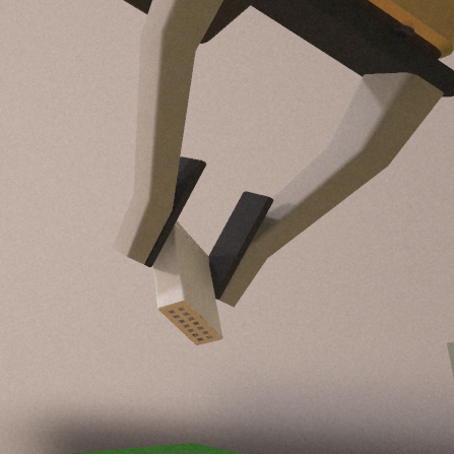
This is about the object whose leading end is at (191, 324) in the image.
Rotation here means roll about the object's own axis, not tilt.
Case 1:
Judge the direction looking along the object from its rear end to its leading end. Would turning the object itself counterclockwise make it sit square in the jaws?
no

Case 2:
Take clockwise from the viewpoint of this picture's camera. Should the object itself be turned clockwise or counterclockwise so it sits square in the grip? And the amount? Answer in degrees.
counterclockwise, 20°

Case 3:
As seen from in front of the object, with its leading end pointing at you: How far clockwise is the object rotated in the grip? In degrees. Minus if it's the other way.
20

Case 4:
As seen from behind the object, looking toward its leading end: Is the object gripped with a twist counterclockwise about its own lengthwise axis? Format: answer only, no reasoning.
yes

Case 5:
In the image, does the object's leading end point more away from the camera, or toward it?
toward
